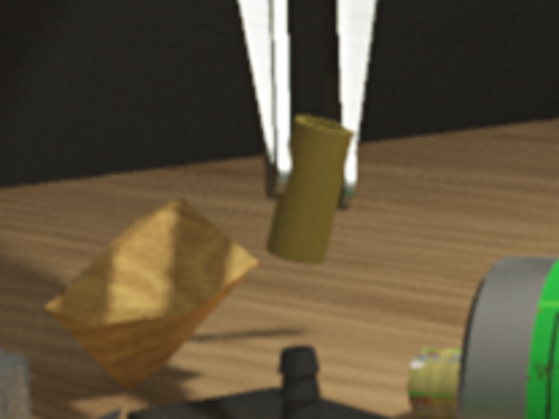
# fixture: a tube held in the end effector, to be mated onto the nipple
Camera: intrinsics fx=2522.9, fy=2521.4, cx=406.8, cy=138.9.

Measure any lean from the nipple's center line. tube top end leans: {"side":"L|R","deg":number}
{"side":"R","deg":15}
